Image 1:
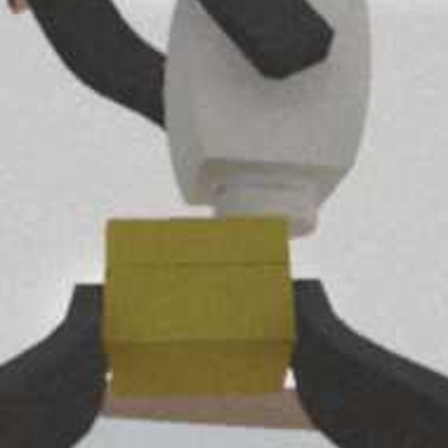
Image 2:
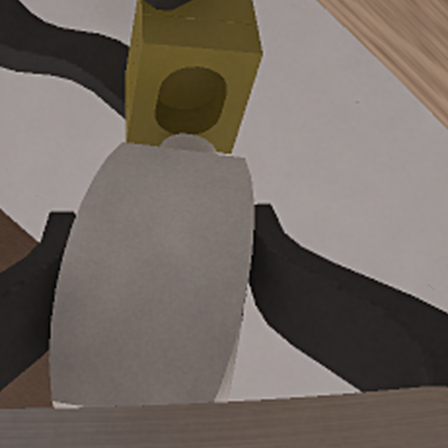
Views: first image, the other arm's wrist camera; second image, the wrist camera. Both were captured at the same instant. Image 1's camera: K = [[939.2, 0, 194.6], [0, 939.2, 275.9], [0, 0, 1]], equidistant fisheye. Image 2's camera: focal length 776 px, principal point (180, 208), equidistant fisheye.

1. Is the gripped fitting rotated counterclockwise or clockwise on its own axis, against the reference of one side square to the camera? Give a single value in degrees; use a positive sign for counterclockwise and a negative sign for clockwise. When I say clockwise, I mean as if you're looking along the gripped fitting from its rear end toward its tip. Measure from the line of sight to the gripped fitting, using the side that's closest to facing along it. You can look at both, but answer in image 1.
+13.3
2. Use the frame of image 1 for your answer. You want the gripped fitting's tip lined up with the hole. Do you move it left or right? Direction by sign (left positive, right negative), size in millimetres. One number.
+13
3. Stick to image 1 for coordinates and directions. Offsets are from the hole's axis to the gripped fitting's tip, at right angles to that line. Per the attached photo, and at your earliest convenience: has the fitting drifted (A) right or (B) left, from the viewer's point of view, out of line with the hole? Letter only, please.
A
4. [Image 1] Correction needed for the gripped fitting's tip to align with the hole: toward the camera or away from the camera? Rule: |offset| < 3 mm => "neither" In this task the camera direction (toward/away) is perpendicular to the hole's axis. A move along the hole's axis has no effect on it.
neither
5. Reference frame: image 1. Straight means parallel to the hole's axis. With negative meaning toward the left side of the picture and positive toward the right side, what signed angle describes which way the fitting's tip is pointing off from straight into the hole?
-2.1°
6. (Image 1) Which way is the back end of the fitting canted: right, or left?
It's canted right.
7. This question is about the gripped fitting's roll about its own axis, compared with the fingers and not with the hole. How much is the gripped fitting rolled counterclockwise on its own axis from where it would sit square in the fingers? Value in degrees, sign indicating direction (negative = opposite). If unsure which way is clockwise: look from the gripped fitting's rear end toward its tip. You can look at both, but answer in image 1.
-0.1
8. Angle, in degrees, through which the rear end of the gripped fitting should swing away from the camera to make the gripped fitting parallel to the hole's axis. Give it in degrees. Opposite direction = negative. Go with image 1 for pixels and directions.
+12.2
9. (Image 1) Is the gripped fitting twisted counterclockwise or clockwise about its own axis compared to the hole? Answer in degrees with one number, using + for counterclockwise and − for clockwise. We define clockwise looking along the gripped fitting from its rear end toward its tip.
+8.7
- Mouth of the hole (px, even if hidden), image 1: (196, 252)
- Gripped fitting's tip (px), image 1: (266, 228)
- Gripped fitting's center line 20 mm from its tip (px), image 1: (263, 133)
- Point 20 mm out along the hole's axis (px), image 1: (194, 164)
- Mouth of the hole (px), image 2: (190, 102)
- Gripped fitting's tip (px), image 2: (188, 163)
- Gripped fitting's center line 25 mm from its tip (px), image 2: (169, 252)
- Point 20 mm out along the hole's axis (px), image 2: (196, 172)
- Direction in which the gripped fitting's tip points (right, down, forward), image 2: [0.16, -0.78, 0.60]
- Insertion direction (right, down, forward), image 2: [-0.05, -0.80, 0.60]
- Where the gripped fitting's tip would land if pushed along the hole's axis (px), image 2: (187, 143)
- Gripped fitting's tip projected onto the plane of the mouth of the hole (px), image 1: (267, 254)
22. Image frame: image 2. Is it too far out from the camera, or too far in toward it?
Too far out from the camera, 14 mm.
